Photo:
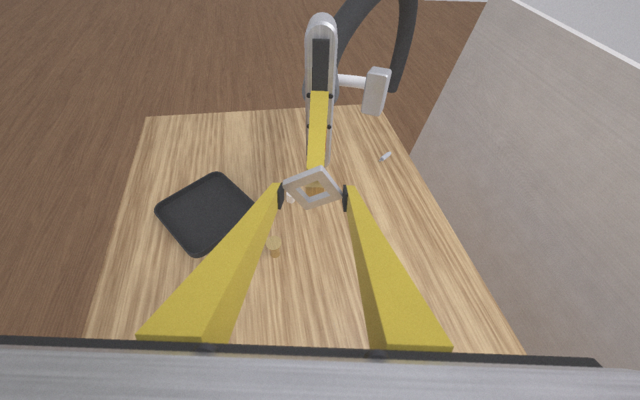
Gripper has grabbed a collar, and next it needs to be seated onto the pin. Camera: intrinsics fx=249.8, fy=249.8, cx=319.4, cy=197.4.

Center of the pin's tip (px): (314, 193)
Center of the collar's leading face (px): (313, 186)
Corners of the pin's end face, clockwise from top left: (305, 186), (324, 187), (323, 199), (305, 198)
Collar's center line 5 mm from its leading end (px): (313, 192)
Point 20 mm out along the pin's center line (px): (313, 216)
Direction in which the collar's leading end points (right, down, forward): [0.03, -0.78, 0.63]
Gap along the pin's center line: 6.9 mm
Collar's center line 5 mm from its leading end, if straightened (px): (312, 192)
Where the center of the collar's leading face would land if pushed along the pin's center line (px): (313, 178)
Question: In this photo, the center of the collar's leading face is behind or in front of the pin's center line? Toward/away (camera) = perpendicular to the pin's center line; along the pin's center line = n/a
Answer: In front
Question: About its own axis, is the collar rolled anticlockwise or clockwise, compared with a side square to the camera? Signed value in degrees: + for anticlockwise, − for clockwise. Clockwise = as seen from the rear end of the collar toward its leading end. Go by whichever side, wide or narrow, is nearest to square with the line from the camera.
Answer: 33
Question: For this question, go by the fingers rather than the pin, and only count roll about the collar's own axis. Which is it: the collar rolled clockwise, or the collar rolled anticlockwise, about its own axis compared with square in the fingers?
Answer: Anticlockwise
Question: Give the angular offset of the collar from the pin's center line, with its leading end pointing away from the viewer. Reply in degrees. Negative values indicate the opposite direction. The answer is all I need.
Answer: -1
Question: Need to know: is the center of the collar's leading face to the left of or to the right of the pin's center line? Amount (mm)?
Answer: 1.2 mm left
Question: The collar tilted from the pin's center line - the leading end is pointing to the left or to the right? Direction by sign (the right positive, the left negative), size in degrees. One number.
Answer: 0
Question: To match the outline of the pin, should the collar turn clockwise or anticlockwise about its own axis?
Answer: Clockwise
